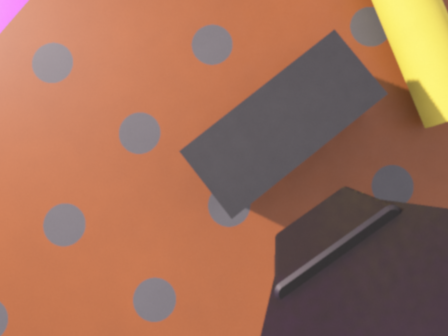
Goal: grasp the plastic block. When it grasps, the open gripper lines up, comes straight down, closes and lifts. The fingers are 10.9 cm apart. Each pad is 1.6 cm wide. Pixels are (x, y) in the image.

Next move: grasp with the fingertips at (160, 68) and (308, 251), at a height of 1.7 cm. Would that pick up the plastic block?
Yes.
